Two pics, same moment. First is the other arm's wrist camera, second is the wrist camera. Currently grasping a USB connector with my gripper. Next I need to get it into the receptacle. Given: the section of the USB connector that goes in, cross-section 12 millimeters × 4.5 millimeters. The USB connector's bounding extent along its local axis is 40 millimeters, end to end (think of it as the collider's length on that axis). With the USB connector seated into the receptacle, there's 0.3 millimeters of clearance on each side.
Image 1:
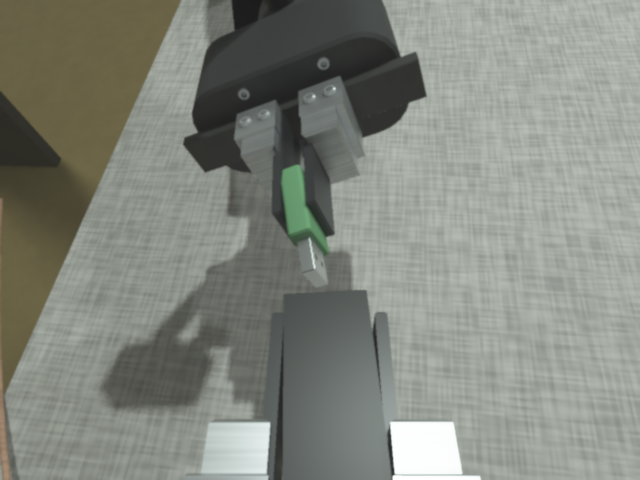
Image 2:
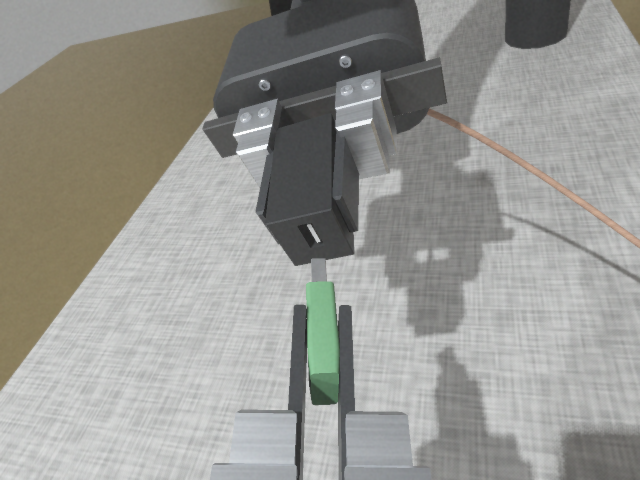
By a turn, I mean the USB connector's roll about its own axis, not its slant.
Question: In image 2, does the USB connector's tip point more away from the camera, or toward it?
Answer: Away
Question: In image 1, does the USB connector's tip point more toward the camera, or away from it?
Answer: Toward
